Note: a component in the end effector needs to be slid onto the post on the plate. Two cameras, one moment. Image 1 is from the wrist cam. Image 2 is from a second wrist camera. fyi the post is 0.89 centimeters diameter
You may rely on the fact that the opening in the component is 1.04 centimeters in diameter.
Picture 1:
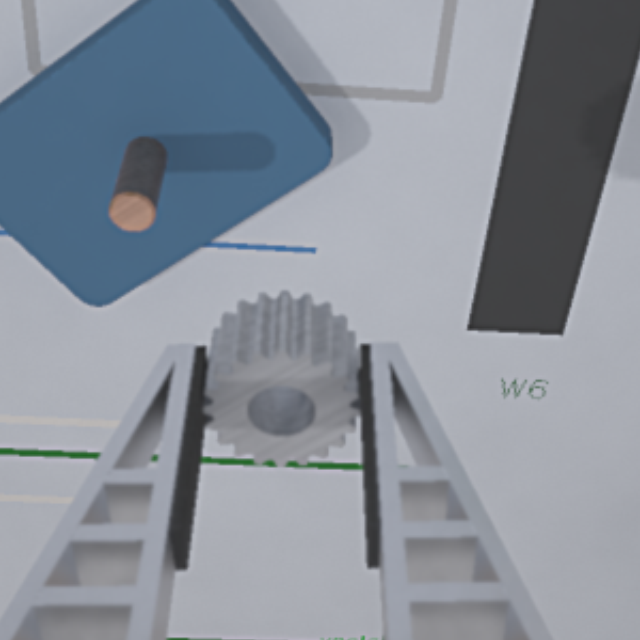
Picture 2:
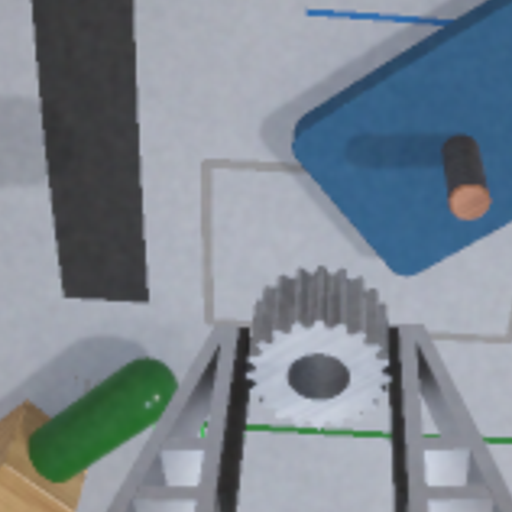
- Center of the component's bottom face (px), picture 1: (284, 349)
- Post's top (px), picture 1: (131, 213)
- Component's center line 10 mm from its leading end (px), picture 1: (282, 390)
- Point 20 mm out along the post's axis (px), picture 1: (116, 274)
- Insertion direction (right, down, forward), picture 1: [-0.02, -0.61, 0.79]
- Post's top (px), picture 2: (469, 203)
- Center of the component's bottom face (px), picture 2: (320, 320)
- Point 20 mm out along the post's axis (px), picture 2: (479, 258)
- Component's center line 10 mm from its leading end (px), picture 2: (319, 358)
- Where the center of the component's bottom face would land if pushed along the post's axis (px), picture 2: (327, 199)
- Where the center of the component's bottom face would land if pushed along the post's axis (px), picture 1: (288, 215)
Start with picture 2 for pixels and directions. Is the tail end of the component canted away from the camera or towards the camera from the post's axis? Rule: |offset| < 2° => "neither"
neither
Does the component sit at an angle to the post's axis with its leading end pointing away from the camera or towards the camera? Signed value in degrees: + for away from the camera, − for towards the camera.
0.0
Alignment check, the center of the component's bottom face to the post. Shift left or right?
Right
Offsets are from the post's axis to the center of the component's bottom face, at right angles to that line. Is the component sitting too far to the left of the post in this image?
Yes
